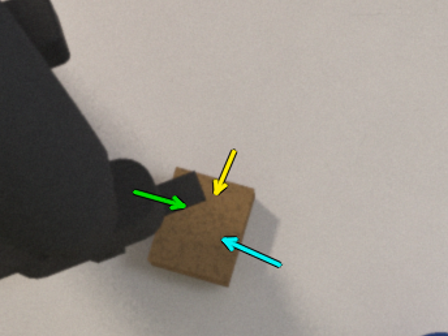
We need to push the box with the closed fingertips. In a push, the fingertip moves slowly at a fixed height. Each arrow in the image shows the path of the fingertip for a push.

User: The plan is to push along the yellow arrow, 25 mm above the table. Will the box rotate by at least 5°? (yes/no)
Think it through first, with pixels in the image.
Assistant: The push goes from (234, 151) to (216, 192).
In the image, it goes mostly down.
The center of mass is at (202, 227).
The push's line passes through the center of mass.
Pushing down, through the center of mass, slides it with almost no turn.
Answer: no
